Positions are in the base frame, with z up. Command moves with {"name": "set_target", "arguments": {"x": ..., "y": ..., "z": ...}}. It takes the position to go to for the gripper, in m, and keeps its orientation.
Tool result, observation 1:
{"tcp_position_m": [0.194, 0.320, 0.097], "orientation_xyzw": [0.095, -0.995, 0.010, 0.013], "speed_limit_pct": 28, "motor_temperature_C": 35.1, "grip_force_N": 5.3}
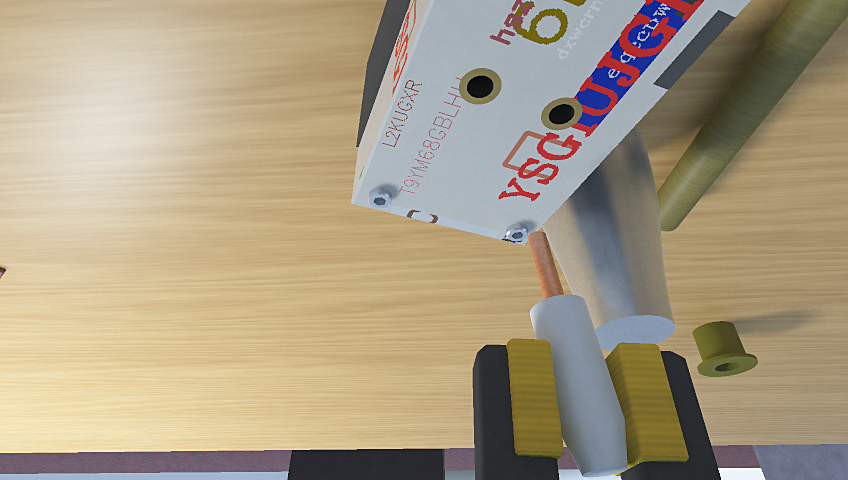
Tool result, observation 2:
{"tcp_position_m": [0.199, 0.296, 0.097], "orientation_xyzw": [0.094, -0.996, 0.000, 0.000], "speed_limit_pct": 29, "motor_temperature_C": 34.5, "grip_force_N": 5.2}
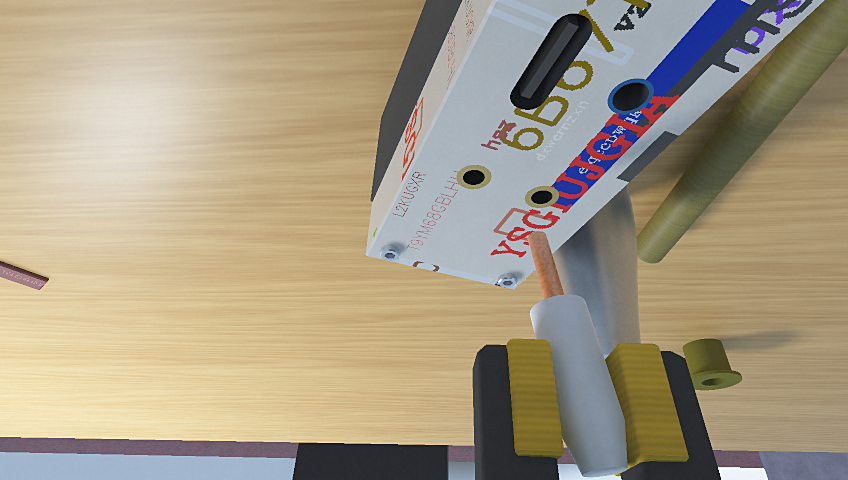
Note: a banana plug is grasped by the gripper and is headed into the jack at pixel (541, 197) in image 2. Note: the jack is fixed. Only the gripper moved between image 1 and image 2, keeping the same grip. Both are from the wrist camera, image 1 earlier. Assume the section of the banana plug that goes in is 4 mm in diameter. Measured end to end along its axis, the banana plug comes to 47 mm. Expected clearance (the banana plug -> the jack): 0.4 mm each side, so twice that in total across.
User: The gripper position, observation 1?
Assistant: [0.194, 0.320, 0.097]
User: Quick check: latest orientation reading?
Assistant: [0.094, -0.996, 0.000, 0.000]
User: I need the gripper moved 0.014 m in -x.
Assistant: {"name": "set_target", "arguments": {"x": 0.185, "y": 0.296, "z": 0.097}}
